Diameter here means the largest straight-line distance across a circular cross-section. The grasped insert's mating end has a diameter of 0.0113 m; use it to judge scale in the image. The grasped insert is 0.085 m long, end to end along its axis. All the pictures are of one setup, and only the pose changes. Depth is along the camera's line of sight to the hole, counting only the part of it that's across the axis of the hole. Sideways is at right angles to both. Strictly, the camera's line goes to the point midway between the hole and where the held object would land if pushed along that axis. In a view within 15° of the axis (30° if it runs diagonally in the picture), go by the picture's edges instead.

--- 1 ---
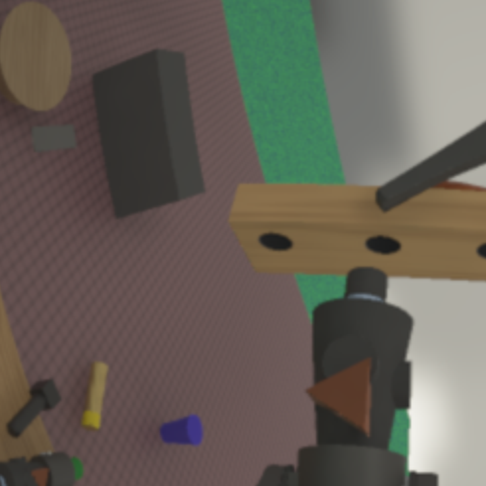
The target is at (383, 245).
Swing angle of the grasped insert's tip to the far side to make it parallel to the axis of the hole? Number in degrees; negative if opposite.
0

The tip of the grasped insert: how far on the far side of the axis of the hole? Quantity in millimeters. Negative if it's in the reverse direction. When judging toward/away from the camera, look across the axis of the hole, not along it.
-28

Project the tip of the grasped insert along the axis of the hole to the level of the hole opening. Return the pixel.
(378, 195)

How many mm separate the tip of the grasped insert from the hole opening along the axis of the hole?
26 mm

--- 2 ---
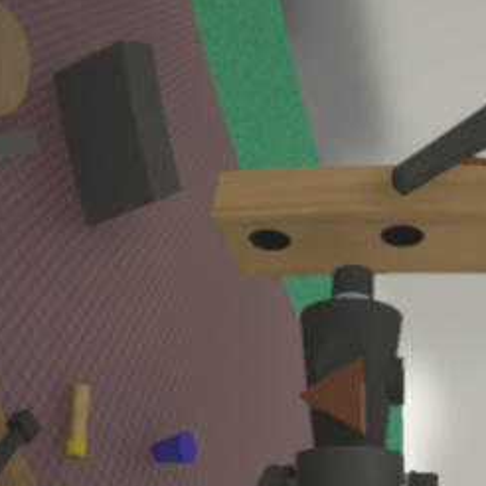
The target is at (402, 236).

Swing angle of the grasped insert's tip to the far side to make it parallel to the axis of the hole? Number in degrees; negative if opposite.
0

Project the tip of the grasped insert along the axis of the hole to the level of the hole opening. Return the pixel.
(356, 238)

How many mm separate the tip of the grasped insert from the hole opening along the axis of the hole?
11 mm

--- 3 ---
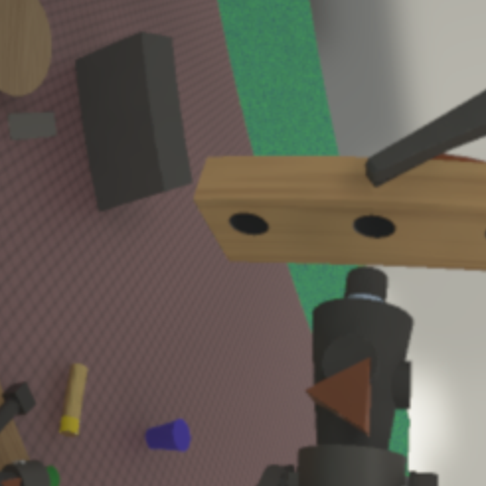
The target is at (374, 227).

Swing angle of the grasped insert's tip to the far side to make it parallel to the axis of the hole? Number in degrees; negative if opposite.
0

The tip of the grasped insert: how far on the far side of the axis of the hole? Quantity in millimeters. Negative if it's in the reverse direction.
0

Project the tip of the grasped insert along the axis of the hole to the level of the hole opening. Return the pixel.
(374, 227)

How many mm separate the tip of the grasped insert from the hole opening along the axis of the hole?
15 mm
